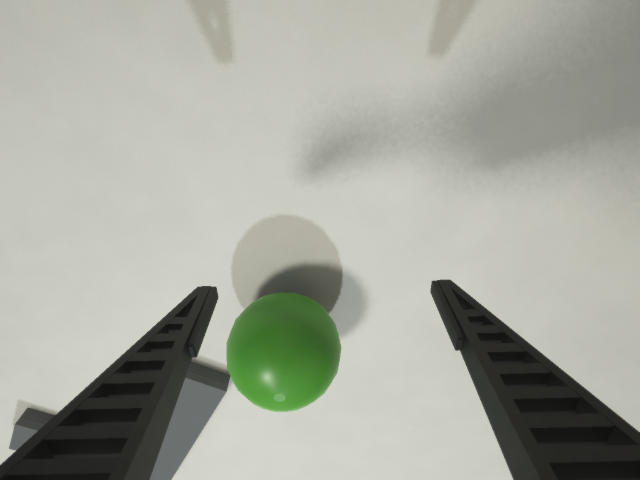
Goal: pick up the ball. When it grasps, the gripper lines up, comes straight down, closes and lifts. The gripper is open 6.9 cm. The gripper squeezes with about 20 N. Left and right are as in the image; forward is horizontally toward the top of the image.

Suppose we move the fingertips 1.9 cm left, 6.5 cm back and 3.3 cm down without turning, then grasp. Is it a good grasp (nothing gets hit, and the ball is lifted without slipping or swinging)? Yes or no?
Yes

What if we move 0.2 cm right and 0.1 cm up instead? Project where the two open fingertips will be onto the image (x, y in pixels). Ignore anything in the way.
(222, 292) and (436, 286)

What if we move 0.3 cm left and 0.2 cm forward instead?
(206, 285) and (420, 279)
